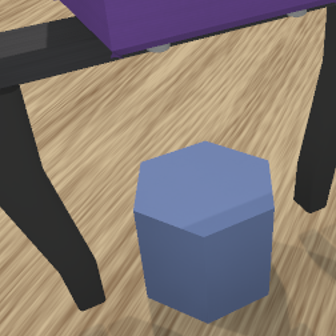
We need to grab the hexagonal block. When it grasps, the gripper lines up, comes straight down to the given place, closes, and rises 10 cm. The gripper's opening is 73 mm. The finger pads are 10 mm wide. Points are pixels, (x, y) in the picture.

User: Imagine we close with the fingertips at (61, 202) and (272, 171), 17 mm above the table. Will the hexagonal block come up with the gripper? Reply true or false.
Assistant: false
